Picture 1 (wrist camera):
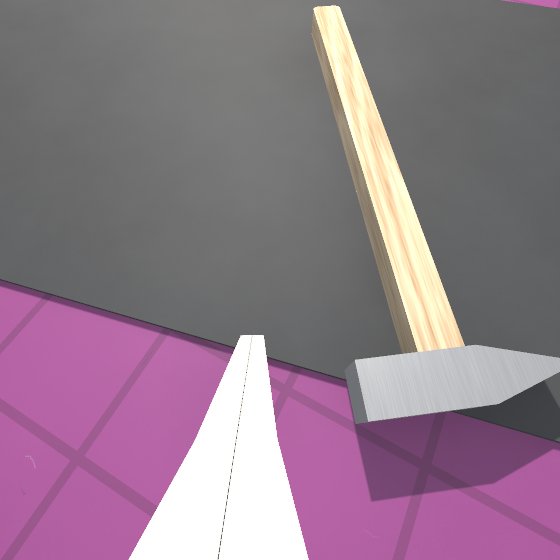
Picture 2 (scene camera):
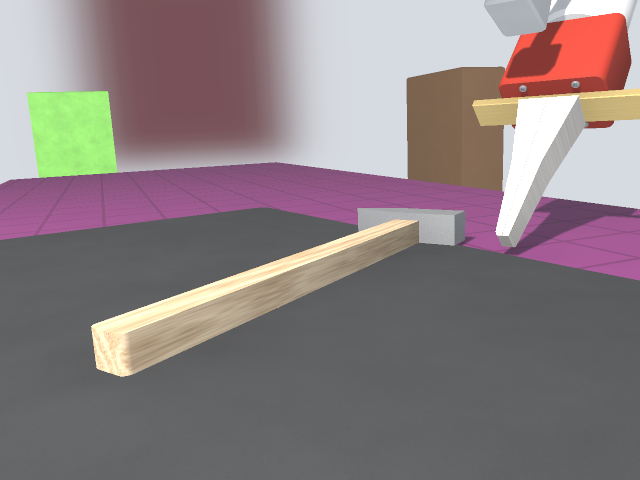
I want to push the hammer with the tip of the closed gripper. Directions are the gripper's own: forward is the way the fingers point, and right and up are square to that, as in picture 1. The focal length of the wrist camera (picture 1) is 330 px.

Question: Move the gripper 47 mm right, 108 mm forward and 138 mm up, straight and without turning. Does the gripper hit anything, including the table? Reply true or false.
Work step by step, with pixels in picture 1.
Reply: Path of the gripper's tip: (253, 349) to (338, 31)
Height above the table: 8 mm to 32 mm
Nothing is in the way.
Answer: false
